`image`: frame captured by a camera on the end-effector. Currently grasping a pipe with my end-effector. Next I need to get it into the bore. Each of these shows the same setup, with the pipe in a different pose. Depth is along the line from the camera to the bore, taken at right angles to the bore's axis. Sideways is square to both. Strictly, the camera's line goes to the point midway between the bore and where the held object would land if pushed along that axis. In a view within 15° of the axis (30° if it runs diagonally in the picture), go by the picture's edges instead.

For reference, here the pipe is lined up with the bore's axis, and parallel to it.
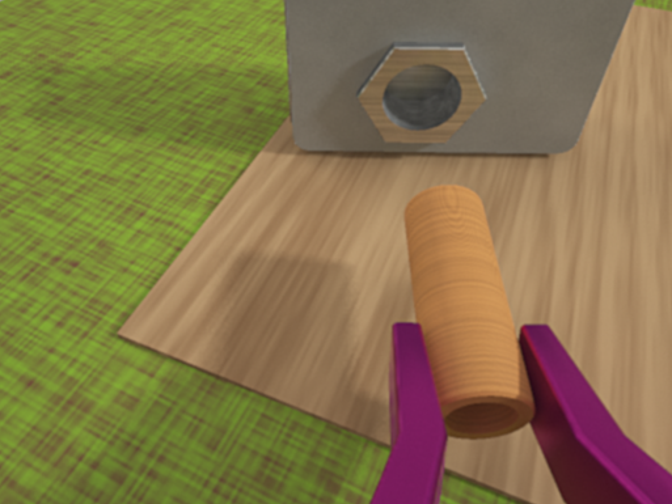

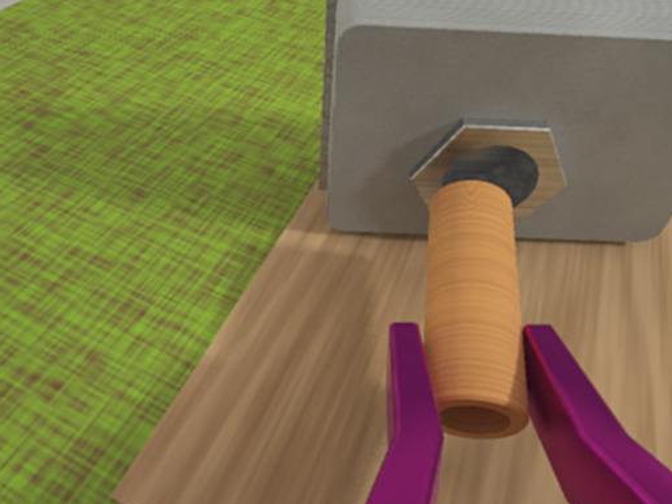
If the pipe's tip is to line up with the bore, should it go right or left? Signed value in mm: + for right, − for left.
6.3
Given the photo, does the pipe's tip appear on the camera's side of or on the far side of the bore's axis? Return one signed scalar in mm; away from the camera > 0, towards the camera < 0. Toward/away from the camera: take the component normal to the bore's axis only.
-2.4

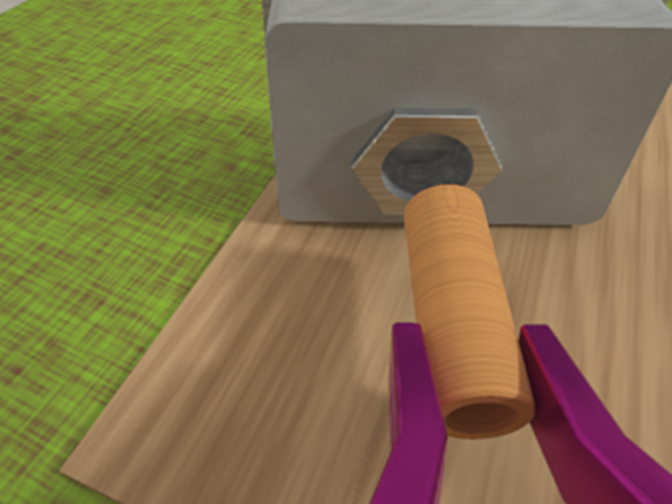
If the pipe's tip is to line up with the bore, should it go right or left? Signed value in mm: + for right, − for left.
-2.2
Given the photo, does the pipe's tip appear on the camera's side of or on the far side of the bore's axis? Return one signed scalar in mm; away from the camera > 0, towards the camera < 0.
1.4

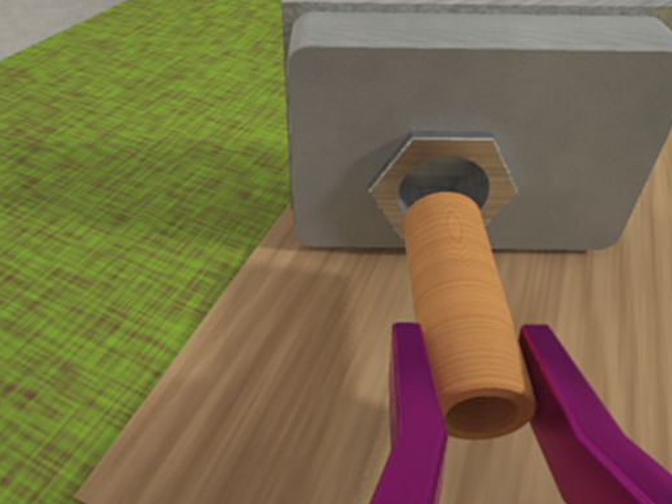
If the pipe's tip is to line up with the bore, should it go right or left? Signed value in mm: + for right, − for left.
2.2
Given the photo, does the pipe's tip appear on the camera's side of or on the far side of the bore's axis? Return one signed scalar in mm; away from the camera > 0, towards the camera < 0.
-1.2

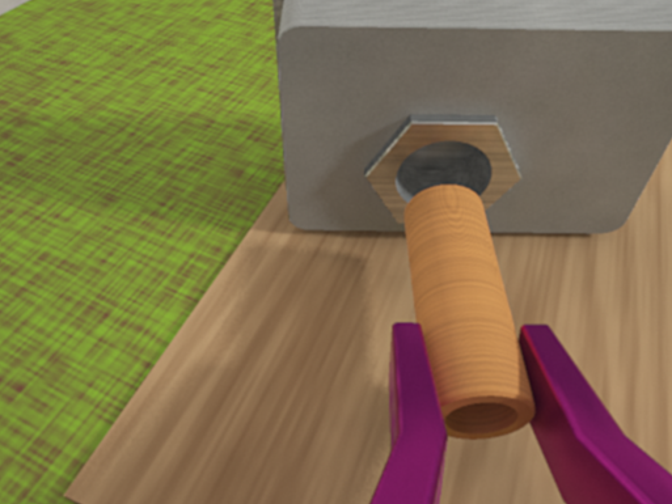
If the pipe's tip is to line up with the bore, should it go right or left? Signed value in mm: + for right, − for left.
1.8
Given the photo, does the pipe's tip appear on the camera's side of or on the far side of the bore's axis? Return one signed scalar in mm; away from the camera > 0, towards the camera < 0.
2.4

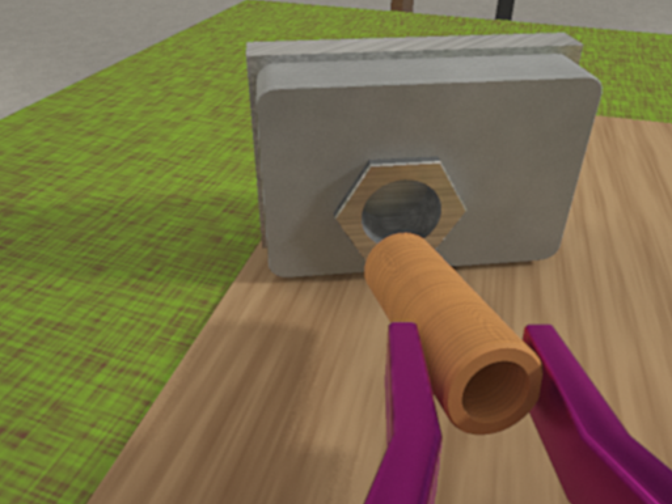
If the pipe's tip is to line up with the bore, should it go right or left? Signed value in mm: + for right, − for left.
5.5

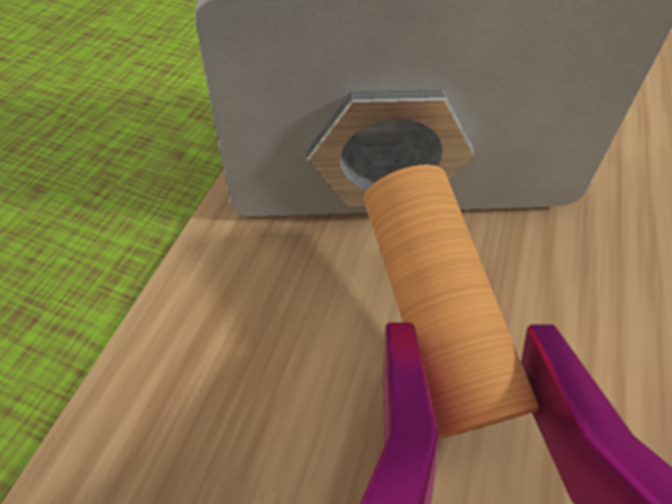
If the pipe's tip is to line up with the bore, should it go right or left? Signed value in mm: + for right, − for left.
-1.9
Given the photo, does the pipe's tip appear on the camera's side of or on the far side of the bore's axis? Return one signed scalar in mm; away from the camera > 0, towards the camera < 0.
0.4
